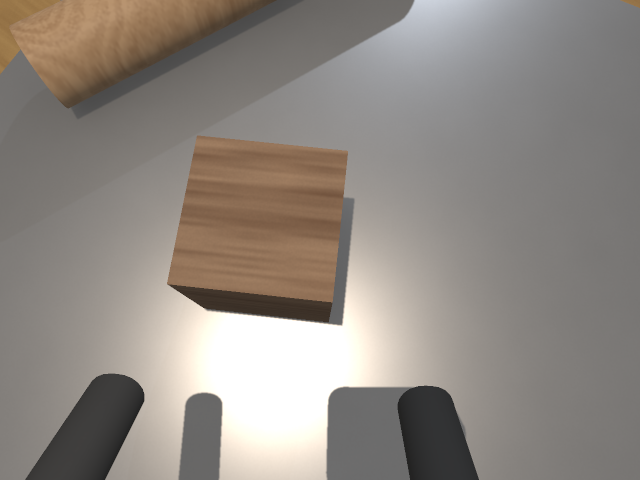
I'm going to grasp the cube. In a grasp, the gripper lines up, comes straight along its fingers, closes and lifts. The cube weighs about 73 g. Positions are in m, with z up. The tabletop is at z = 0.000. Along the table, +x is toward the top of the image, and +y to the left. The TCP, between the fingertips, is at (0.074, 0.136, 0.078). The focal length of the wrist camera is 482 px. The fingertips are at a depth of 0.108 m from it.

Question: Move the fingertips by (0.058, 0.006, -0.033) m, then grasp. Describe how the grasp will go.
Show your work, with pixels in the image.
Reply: Open fingertips: (181, 200) and (353, 207)
Their height above the table: 0.044 m
Way in: clear.
The fingers overlap it by 0.011 m from their tips.
Width at the pads: 0.049 m
Once gripped, the pads press on it about 5° from head-on.
Weight: about 73 g
Center of mass: (268, 237)
The pads can hold that.
Answer: It's held firmly, and lifts cleanly.

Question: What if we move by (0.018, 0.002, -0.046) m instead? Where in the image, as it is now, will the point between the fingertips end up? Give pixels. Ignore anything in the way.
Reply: (278, 335)

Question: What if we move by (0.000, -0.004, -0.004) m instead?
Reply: (288, 395)

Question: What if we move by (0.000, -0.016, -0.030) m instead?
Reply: (338, 393)

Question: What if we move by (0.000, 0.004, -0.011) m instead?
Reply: (257, 394)

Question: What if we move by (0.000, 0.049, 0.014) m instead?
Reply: (12, 398)

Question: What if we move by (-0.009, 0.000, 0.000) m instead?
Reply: (270, 438)

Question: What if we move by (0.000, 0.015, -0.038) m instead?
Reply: (234, 392)
